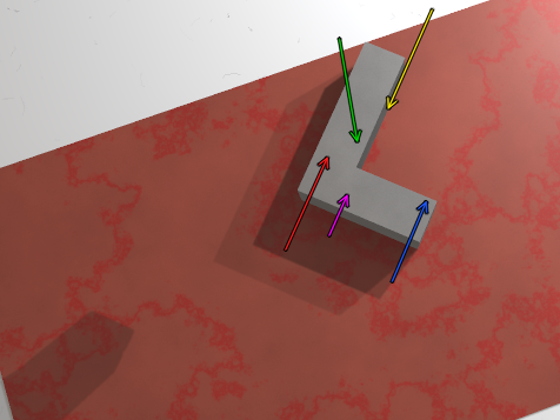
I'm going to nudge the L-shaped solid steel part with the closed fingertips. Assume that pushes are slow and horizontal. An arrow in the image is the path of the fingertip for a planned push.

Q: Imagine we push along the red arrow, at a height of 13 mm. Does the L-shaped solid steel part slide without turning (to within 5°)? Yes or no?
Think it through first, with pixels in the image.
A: The push goes from (285, 250) to (327, 158).
In the image, it goes mostly up.
The center of mass is at (364, 156).
The push's line passes left of the center of mass.
Pushing up, left of the center of mass, turns it clockwise.
Answer: No
